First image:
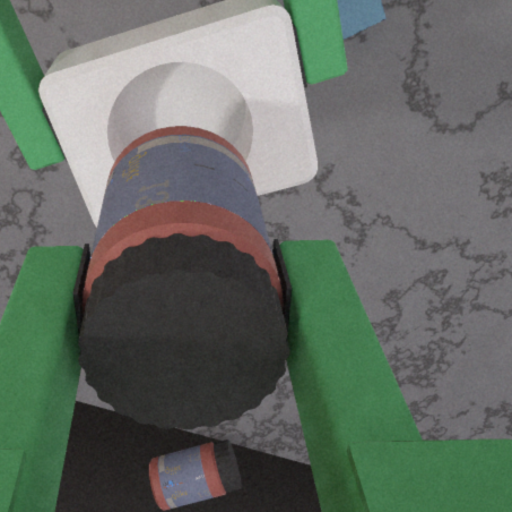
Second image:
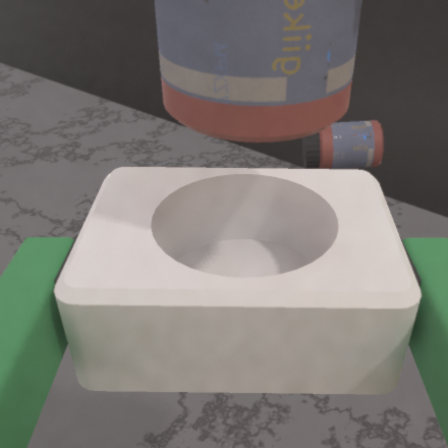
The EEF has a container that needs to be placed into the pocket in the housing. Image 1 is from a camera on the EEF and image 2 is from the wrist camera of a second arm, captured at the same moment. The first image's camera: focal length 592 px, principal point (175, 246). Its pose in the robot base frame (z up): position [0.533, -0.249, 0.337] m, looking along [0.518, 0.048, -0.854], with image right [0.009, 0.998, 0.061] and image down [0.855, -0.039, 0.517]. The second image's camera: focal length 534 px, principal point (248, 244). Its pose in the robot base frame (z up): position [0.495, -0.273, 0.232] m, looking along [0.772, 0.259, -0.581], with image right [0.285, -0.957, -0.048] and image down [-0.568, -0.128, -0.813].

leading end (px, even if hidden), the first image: (180, 193)
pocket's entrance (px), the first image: (180, 135)
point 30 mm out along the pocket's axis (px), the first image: (181, 177)
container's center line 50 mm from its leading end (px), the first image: (182, 301)
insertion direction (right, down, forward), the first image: [0.00, -0.53, 0.85]
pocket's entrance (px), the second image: (244, 218)
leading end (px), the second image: (255, 107)
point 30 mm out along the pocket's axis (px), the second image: (245, 99)
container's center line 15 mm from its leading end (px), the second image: (257, 38)
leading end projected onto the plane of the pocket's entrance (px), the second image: (254, 204)
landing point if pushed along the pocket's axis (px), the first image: (179, 156)
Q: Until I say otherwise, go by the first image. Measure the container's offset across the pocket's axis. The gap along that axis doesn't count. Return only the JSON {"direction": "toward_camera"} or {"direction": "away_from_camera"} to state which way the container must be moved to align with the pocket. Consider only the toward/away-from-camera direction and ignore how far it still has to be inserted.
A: {"direction": "toward_camera"}
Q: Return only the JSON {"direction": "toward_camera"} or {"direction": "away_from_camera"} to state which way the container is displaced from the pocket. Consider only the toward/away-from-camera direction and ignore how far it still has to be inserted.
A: {"direction": "away_from_camera"}
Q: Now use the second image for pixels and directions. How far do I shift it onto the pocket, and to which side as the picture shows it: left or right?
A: 2.2 mm to the left
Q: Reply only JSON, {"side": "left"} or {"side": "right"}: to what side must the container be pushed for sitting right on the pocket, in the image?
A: {"side": "left"}
